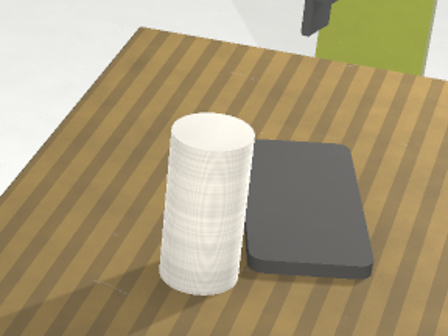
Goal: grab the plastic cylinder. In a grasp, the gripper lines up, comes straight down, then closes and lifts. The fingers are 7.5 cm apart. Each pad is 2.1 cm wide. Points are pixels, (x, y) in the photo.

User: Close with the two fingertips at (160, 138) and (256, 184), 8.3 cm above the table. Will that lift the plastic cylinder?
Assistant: Yes.
